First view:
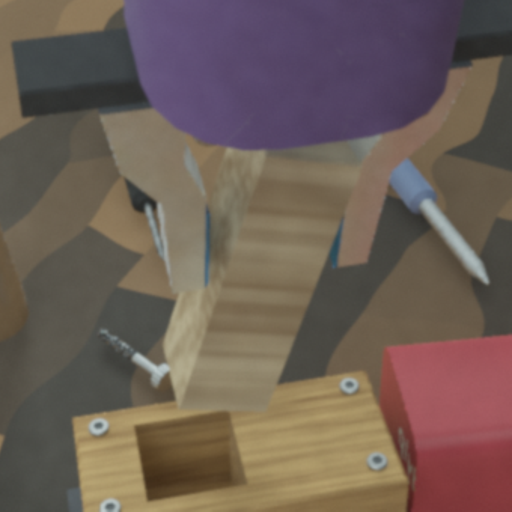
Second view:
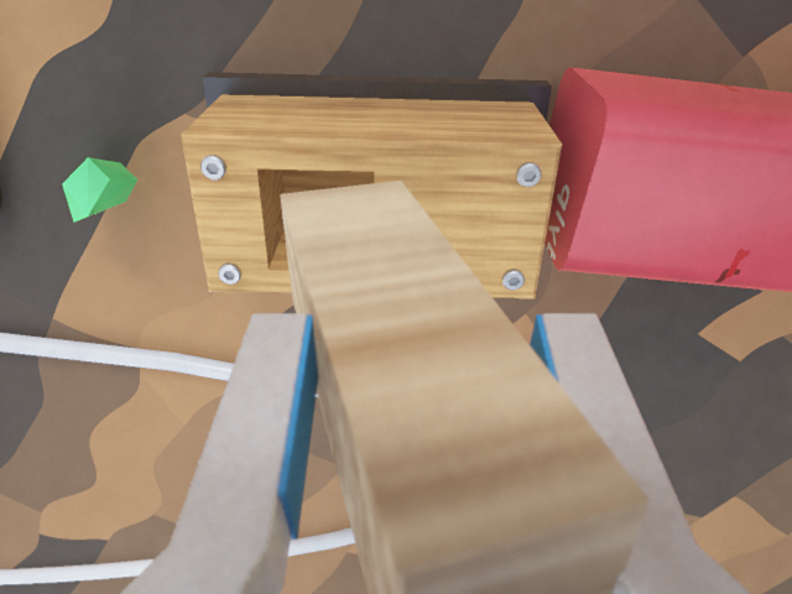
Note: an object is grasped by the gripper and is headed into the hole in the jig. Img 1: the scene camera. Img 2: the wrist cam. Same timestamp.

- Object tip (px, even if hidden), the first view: [213, 379]
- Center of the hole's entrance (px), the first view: [189, 454]
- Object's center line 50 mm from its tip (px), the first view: [279, 193]
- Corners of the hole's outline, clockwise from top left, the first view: [133, 425], [228, 409], [247, 484], [147, 502]
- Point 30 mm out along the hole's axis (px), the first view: [184, 356]
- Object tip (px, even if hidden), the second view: [344, 240]
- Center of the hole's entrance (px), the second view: [318, 223]
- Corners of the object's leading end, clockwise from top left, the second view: [282, 195], [397, 182], [398, 279], [294, 295]
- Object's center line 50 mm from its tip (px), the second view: [450, 468]
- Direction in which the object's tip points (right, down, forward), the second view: [-0.28, -0.52, 0.81]
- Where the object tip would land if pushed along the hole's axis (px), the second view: [352, 199]
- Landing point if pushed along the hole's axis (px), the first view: [214, 431]

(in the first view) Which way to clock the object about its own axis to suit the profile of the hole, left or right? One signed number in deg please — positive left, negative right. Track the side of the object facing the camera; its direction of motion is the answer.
+1

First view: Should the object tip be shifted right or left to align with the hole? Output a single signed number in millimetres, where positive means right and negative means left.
-5.8

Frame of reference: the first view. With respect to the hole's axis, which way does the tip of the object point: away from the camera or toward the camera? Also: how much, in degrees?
Toward, 3°

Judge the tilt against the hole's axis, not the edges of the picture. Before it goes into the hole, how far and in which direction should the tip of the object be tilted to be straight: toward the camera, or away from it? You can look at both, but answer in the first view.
3° away from the camera

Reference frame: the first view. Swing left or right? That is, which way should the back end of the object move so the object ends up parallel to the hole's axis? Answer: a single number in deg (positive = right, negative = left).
-16

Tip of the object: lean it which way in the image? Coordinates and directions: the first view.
Right

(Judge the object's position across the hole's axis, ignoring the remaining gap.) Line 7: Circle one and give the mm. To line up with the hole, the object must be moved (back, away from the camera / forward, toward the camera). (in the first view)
Forward, toward the camera, 6.0 mm

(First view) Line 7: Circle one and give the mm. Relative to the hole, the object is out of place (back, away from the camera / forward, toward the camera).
Back, away from the camera, 6.0 mm
